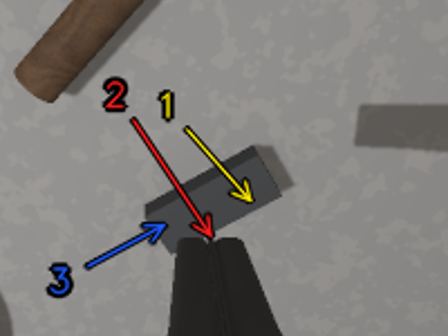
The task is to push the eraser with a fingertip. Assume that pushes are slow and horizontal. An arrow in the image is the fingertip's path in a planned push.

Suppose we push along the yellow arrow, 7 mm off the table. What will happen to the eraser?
It slides, and turns clockwise by about 50° (seen from above).
